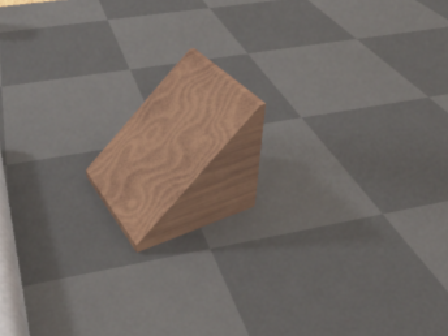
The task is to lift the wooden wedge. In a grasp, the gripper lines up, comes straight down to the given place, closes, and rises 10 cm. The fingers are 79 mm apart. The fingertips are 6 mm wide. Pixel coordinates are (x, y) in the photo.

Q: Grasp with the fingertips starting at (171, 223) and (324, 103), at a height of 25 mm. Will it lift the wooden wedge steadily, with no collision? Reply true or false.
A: false
